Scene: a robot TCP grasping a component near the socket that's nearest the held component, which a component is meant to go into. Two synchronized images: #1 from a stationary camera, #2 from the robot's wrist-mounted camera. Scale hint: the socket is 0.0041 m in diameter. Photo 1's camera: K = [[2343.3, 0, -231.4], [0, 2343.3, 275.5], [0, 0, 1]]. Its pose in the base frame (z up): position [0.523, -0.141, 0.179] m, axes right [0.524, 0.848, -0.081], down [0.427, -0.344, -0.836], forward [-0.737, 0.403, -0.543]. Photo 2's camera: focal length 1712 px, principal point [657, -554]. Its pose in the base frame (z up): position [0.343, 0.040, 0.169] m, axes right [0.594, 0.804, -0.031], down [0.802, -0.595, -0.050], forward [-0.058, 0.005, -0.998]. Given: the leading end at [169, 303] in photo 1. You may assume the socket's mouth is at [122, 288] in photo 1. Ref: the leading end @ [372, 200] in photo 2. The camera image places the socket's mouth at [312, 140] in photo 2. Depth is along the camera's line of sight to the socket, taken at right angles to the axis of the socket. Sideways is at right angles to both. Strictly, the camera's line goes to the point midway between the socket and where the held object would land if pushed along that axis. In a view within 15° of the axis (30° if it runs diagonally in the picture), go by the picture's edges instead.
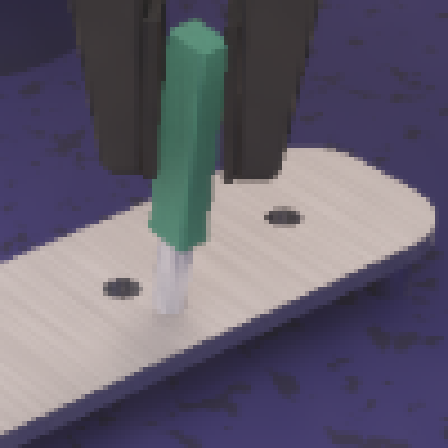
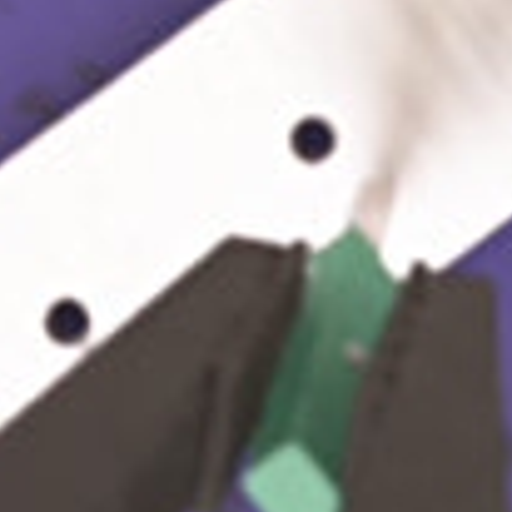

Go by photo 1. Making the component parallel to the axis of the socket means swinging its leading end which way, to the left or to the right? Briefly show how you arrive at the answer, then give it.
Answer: Leading end at [169, 303]
30 mm back along its center line: [196, 61]
If it were straight, that would be at [172, 45]
The difference has a component of 23.6 px to the right
At about 10.57 px/mm, that's 23.6 / 10.57 = 2.2 mm
Its back end leans asin(2.2 / 30) = 4° that way, so its leading end points to the left
=> right
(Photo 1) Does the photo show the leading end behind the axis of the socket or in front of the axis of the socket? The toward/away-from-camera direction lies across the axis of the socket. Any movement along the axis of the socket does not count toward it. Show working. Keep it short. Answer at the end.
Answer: Photo 1: leading end at [169, 303], socket at [122, 288]
Photo 2: leading end at [372, 200], socket at [312, 140]
Let g be the gap along the axis, d the offset away from photo 1's camera, and s the offset to the right in photo 1
s ≈ 4.9 mm
In photo 1 it looks -1.6 mm out along the axis: 0.83 g + 0.55 d - 0.01 s = -1.6
In photo 2 it looks 1.0 mm out along the axis: 0.39 g - 0.8 d - 0.46 s = 1.0
Solving: g = 0.6 mm, d = -3.8 mm
=> in front
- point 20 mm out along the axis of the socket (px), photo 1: [122, 122]
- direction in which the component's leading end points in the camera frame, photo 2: [-0.04, -0.05, 1.00]
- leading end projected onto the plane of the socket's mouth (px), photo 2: [374, 197]
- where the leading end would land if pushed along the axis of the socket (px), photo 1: [169, 308]
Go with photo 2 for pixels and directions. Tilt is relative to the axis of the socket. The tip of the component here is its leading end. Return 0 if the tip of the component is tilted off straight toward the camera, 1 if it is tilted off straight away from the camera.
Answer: 0
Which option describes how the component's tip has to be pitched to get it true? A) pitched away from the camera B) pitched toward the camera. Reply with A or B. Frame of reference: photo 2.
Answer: A
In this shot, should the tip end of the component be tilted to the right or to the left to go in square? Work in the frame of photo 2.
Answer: It should be tilted to the right.
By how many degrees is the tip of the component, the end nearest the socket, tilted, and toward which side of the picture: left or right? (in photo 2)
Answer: 6° to the left
